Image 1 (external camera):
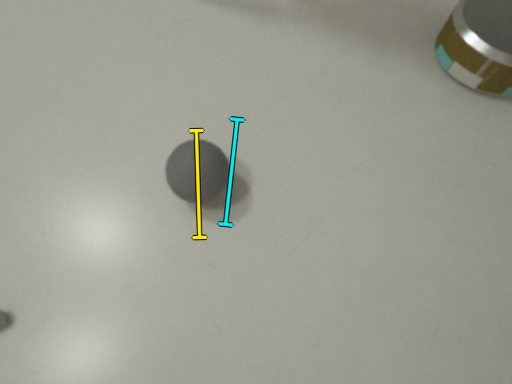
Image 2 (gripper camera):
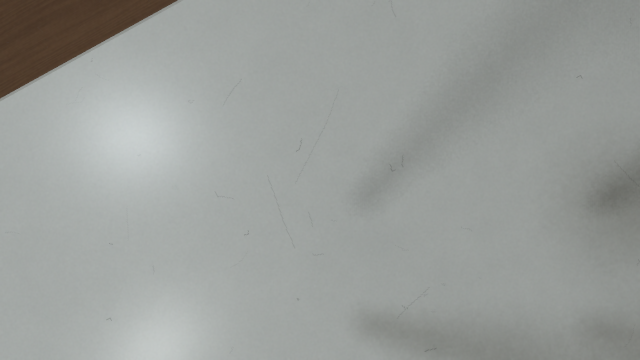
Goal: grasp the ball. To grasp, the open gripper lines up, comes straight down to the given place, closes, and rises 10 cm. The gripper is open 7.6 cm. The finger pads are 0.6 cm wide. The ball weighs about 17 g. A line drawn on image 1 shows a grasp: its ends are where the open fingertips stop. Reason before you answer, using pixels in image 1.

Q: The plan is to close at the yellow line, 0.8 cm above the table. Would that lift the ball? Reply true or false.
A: Open fingertips: [196, 130] and [199, 237]
Way in: clear.
The fingers overlap it by 3.0 cm from their tips.
Width at the pads: 3.7 cm
Once gripped, the pads press on it head-on.
Weight: about 17 g
Center of mass: [198, 171], 0.2 cm horizontally from the middle of where it's gripped
The pads can hold that.
Answer: true
